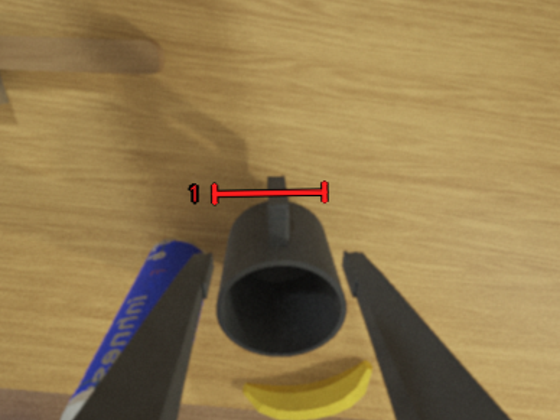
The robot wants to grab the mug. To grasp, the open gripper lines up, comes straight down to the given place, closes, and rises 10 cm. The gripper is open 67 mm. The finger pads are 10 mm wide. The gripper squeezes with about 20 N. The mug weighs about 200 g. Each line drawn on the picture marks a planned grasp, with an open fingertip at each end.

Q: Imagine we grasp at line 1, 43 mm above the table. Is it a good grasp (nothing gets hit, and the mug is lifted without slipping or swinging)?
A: Yes
